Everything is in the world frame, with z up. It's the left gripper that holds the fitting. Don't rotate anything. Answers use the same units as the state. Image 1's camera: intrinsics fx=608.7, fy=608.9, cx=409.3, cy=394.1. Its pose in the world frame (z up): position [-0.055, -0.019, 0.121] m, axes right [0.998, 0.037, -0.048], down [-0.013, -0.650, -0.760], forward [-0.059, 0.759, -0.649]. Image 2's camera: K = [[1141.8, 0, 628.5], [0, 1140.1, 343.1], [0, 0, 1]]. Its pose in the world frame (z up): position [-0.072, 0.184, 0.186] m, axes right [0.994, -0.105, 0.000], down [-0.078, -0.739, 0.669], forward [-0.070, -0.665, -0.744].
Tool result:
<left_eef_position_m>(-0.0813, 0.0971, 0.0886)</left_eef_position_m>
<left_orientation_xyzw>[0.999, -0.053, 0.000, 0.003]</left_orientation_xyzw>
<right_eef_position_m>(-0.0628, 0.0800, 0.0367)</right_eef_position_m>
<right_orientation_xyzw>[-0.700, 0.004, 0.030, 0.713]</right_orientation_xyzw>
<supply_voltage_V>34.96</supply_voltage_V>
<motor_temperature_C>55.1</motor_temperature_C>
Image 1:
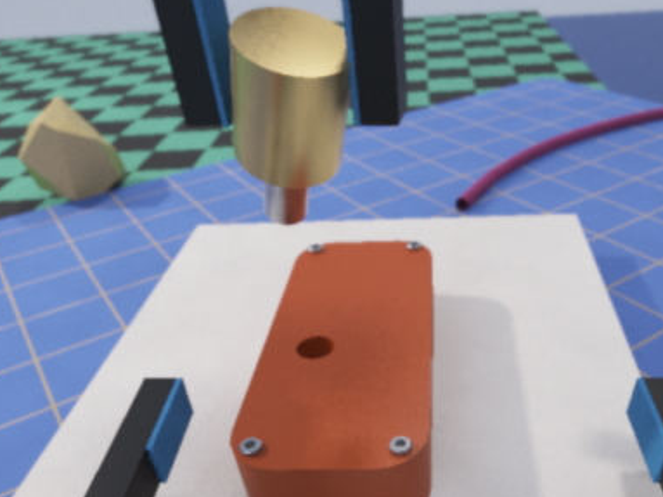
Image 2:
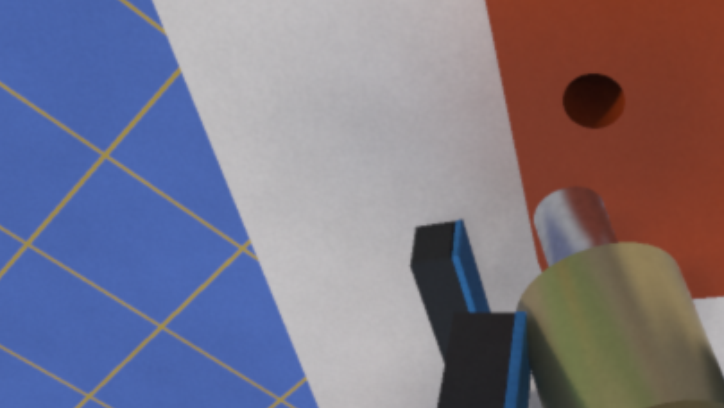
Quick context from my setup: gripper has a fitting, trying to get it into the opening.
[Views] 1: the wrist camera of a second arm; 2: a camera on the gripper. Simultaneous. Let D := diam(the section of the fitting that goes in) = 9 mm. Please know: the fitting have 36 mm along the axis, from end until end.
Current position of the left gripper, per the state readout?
(-0.0813, 0.0971, 0.0886)

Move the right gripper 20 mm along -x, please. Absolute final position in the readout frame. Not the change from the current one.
(-0.0828, 0.0800, 0.0367)
